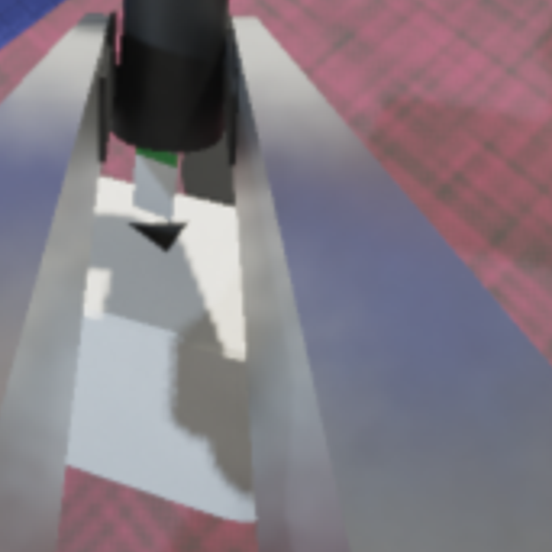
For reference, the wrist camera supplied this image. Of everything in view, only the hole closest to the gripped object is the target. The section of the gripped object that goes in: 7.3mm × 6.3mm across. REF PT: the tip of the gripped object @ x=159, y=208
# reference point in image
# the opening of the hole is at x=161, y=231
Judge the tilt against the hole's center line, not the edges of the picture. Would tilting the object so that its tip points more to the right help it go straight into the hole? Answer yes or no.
yes

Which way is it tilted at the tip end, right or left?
left

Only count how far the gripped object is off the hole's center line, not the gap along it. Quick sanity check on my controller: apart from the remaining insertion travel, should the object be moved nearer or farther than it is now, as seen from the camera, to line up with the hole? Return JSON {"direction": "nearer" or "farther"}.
{"direction": "farther"}

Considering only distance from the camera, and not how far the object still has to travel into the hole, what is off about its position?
It is too close to the camera

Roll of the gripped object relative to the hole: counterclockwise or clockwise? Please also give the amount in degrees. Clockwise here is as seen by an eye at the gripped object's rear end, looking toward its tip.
Can't tell exactly from this view: somewhere between 9° counterclockwise and 39° counterclockwise. I'd look again from closer, or from another side.

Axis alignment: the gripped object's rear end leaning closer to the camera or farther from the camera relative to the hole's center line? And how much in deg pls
0°

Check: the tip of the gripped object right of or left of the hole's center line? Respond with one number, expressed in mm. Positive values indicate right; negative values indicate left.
-0.5

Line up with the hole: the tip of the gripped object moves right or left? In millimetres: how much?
Right, 0.5 mm
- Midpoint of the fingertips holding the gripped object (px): x=170, y=50
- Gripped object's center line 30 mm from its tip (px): x=174, y=24
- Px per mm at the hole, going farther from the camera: 3.5
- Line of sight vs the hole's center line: 59°
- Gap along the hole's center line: 5.7 mm
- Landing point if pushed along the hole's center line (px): x=158, y=242
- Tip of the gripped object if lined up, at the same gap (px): x=163, y=199
